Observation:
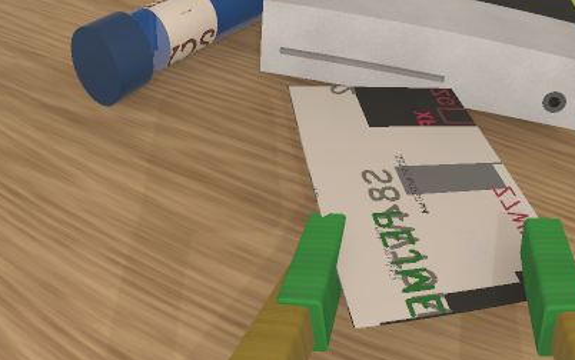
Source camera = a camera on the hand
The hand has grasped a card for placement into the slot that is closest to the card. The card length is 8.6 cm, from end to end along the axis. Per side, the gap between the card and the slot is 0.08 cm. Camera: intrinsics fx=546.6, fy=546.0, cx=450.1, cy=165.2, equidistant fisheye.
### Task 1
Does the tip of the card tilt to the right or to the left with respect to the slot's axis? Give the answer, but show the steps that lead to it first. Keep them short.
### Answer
Tip at [373, 87]
50 mm back along its center line: [424, 193]
If it were straight, that would be at [346, 188]
The difference has a component of 77.3 px to the right
At about 4.1 px/mm, that's 77.3 / 4.1 = 18.9 mm
Its tail end leans asin(18.9 / 50) = 22° that way, so its tip points to the left
Final answer: Left

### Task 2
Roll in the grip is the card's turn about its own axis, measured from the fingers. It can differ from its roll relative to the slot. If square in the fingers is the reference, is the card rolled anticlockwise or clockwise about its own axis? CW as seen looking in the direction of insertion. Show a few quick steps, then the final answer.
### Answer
Across its tip, its midline runs from [292, 87] to [447, 89]
Square in the fingers, that would run from [293, 103] to [449, 74]
So it's rolled about 13° clockwise
Final answer: Clockwise

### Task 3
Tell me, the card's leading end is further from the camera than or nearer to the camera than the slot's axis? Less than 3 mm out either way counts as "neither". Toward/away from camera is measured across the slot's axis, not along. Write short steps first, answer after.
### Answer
Tip at [373, 87], slot at [361, 64]
Gap along the axis ≈ 10.3 mm
Pushed straight in, it lands at [377, 72]
Its miss has a component of 3.4 px further from the camera
Scale that way ≈ 2.67 px/mm
Offset = 3.4 / 2.67 = 1.3 mm
Final answer: neither

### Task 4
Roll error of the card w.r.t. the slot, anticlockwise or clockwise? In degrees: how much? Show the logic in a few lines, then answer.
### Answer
Across its tip, its midline runs from [292, 87] to [447, 89]
Matched to the slot, that would run from [292, 89] to [447, 86]
So it's rolled about 2° clockwise
Final answer: 2 degrees clockwise

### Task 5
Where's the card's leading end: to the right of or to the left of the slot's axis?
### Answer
Right

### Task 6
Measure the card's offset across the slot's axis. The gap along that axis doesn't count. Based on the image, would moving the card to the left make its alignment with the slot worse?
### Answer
No
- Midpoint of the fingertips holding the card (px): [434, 239]
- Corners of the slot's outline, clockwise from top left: [280, 46], [444, 76], [443, 82], [279, 53]
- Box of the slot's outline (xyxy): [279, 46, 444, 82]
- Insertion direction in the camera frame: [0.02, -0.60, 0.80]
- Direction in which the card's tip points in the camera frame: [-0.36, -0.63, 0.69]
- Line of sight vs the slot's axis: 28 degrees
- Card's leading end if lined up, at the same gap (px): [355, 78]
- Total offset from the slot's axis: 6.2 mm
